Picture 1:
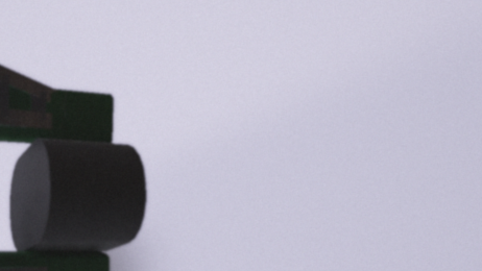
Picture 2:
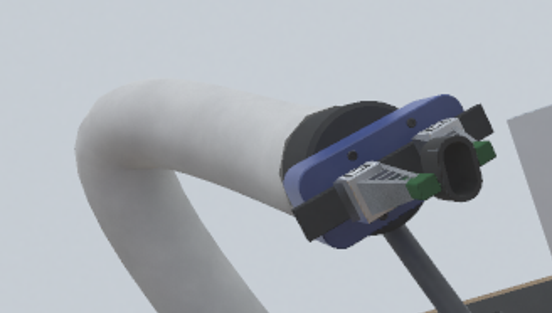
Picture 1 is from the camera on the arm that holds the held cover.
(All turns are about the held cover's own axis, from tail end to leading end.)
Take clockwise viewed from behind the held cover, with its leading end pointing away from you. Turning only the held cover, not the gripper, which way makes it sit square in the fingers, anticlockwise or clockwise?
Clockwise
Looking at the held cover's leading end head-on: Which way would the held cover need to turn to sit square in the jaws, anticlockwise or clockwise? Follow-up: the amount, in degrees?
Anticlockwise, 13°
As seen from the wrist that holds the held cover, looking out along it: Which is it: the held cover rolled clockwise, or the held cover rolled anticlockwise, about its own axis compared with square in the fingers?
Anticlockwise
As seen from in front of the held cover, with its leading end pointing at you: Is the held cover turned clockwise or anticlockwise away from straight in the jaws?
Clockwise
